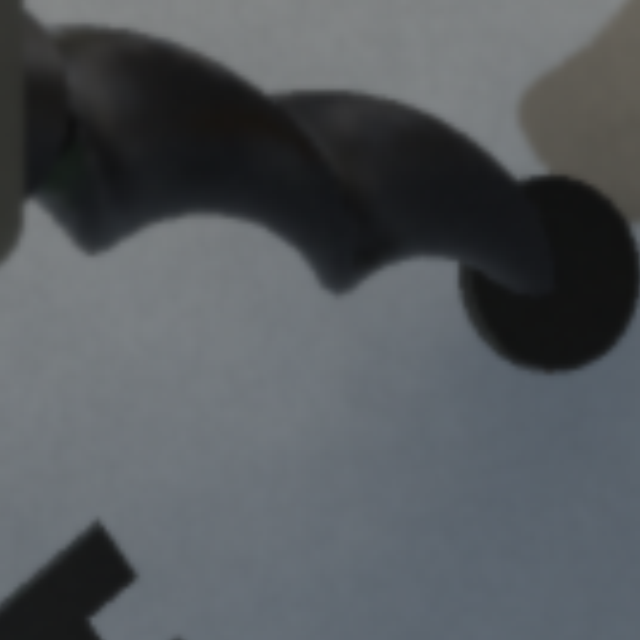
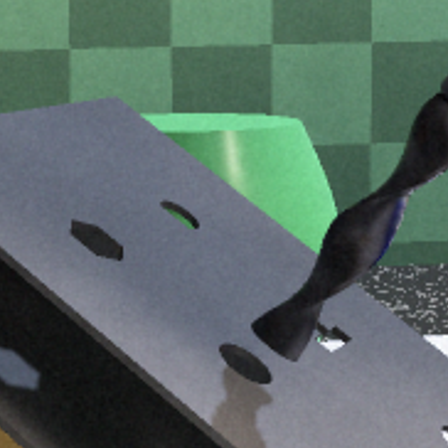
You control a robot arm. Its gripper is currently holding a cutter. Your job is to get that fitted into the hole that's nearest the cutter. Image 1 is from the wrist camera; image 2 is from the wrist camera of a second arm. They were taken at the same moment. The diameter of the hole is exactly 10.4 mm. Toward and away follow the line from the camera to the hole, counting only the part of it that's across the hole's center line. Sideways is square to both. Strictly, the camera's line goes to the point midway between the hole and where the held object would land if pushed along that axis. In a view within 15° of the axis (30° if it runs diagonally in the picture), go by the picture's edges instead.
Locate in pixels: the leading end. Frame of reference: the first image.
(491, 224)
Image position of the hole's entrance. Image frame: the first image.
(549, 273)
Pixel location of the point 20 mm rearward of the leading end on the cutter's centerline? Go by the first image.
(322, 188)
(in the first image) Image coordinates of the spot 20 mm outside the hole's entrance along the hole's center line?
(373, 294)
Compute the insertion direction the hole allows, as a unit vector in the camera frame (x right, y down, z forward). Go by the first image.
[0.34, 0.00, 0.94]
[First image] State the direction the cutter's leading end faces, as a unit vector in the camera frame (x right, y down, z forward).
[0.30, 0.12, 0.95]
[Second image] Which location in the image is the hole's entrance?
(245, 363)
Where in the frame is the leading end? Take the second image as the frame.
(273, 342)
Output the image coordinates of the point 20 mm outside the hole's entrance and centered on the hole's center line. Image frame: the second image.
(309, 272)
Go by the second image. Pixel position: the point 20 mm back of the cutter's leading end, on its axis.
(341, 257)
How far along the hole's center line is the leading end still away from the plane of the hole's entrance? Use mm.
6.9 mm
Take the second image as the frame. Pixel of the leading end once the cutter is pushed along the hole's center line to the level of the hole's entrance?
(251, 374)
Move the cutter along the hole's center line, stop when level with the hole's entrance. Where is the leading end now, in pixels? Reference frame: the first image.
(549, 219)
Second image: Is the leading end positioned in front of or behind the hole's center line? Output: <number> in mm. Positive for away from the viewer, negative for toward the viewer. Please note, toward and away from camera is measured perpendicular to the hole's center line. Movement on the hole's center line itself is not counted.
-2.1
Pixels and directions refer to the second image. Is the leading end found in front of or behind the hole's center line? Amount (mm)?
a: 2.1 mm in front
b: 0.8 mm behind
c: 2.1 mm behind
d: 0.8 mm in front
a
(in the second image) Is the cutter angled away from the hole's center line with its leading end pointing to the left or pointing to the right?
left
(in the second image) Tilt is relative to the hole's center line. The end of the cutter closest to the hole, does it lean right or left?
It leans left.
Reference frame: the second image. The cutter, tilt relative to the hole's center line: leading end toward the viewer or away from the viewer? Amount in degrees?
6.8 degrees away
